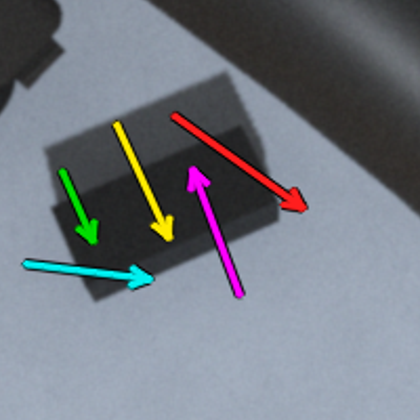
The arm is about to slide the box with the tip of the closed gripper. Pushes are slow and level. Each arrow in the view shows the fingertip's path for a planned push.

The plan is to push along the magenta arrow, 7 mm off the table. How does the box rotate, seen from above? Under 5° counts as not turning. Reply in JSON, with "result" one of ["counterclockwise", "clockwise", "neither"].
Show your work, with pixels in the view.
The push goes from (239, 294) to (193, 170).
In the view, it goes mostly up.
The center of mass is at (167, 214). Projected to the push's height, it's at (169, 220).
The push's line passes right of the center of mass.
Pushing up, right of the center of mass, turns it counterclockwise.
Answer: {"result": "counterclockwise"}
